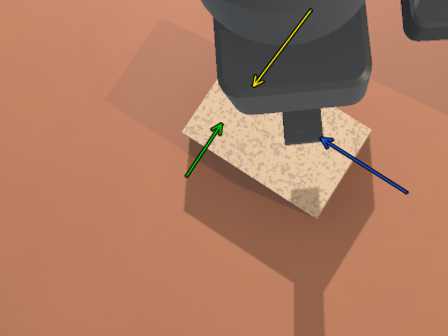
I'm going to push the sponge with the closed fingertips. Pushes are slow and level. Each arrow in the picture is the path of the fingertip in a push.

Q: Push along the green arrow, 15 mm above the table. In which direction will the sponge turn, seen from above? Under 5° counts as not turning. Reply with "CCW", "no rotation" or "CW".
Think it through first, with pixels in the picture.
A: The push goes from (186, 176) to (221, 124).
In the picture, it goes mostly up.
The center of mass is at (278, 133).
The push's line passes left of the center of mass.
Pushing up, left of the center of mass, turns it clockwise.
Answer: CW
